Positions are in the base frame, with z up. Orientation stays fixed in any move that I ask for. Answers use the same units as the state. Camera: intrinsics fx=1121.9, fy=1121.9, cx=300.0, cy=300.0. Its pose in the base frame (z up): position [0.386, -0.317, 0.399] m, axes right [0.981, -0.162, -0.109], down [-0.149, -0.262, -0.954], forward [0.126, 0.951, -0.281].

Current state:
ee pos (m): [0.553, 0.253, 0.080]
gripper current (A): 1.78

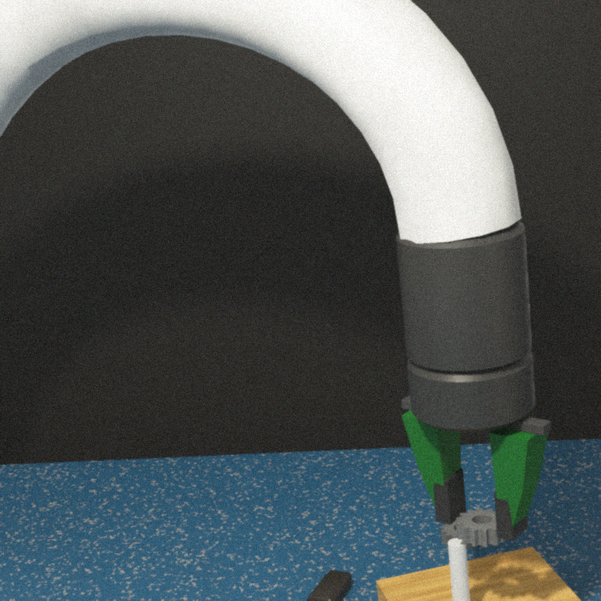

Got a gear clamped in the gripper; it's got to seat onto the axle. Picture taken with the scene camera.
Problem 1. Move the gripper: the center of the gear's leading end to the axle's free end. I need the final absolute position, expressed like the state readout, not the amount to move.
[0.538, 0.258, 0.075]
